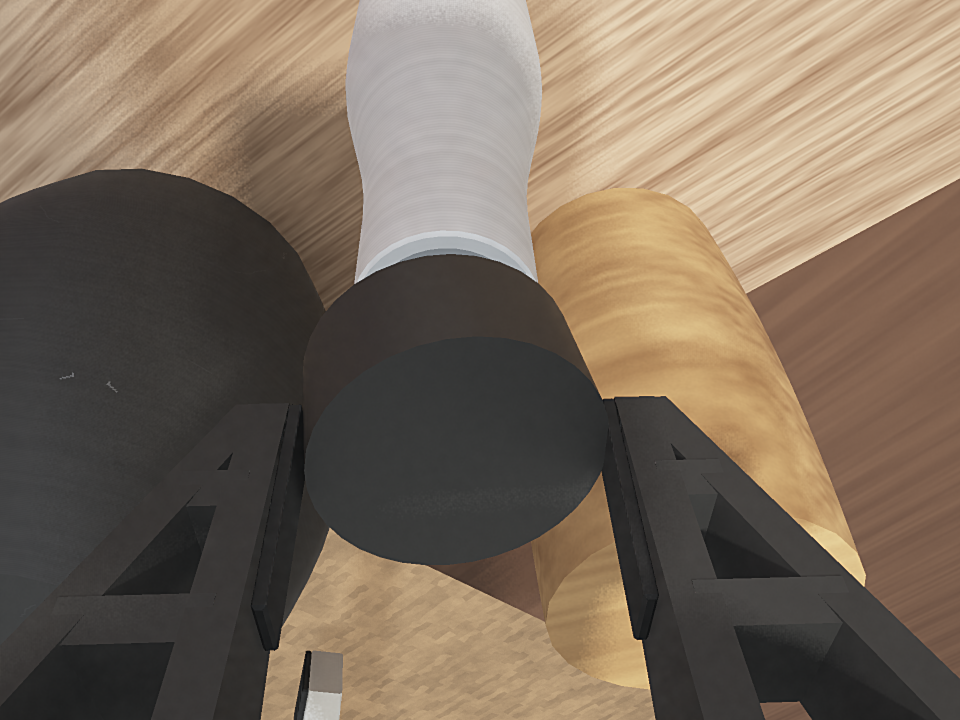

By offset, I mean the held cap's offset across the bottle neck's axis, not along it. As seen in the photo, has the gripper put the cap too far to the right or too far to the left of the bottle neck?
It has put it too far to the left.
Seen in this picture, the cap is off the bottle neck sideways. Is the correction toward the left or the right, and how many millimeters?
Toward the right, 0.7 mm
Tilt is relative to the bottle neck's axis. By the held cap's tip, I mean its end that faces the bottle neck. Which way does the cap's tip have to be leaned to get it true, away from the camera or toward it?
Toward
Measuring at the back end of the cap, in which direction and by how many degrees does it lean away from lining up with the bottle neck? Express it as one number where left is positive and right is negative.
-8°
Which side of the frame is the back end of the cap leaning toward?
Right
